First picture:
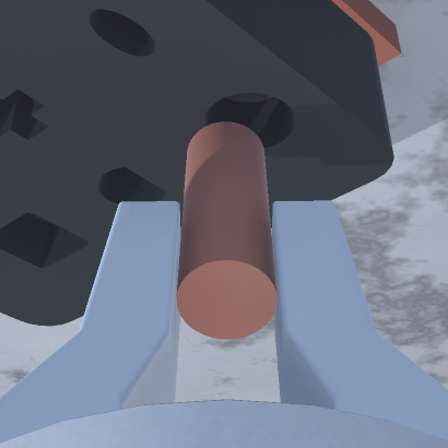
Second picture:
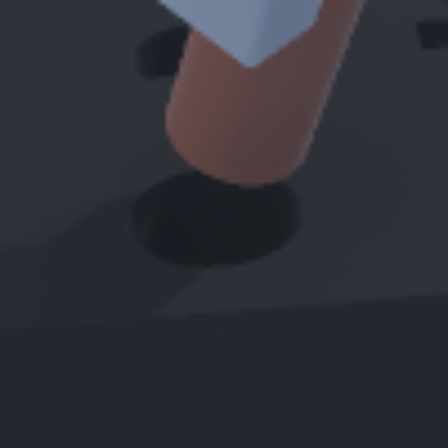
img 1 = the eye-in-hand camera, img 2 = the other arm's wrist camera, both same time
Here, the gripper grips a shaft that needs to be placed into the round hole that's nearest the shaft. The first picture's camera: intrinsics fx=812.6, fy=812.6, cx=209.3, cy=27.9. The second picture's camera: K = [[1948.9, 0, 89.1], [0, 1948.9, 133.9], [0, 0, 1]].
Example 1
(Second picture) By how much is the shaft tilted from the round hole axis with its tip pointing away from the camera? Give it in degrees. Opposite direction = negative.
15
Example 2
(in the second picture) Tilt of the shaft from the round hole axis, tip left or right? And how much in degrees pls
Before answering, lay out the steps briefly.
Tip at (236, 131)
10 mm back along its center line: (259, 62)
If it were straight, that would be at (230, 46)
The difference has a component of 27.6 px right
At about 10.08 px/mm, that's 27.6 / 10.08 = 2.7 mm
Its tail end leans asin(2.7 / 10) = 16° that way, so its tip points left
So: 16° left
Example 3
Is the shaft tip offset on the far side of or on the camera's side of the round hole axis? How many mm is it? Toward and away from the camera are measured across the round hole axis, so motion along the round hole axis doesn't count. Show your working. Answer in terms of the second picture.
The second picture: tip at (236, 131), round hole at (214, 216)
The first picture: tip at (225, 155), round hole at (249, 122)
Let g be the gap along the axis, d the offset away from the second picture's camera, and s the offset to the right in the second picture
s ≈ 2.8 mm
In the second picture it looks 8.5 mm out along the axis: 0.83 g + 0.56 d = 8.5
In the first picture it looks -4.7 mm across the axis (right is positive): -0.78 d - 0.63 s = -4.7
Solving: g = 7.7 mm, d = 3.8 mm
So: 3.8 mm to the far side
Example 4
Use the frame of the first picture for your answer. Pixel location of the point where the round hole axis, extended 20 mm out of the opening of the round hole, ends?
(251, 209)
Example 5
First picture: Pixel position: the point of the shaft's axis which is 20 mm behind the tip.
(226, 219)
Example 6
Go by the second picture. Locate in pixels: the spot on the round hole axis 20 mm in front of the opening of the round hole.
(201, 47)
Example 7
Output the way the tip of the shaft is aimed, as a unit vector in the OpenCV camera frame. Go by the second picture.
[-0.18, 0.68, 0.71]
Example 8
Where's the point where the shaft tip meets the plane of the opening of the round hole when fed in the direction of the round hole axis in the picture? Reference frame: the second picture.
(240, 193)
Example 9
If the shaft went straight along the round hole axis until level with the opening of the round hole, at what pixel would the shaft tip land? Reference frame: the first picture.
(225, 123)
